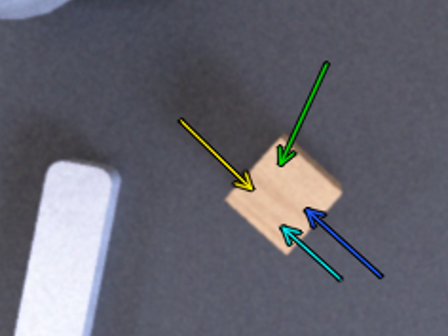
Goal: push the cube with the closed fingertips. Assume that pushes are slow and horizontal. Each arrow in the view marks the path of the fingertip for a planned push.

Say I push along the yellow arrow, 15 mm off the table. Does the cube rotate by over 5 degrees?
Yes
